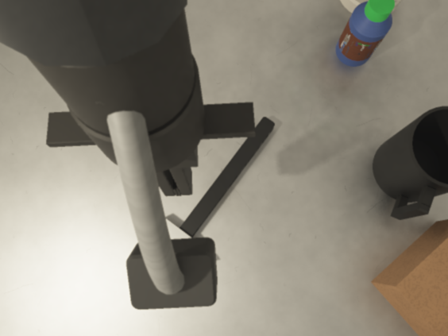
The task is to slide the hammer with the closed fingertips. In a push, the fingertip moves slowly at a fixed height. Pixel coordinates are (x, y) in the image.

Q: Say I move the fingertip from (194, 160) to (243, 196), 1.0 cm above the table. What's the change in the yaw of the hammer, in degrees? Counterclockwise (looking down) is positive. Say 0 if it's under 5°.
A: -33
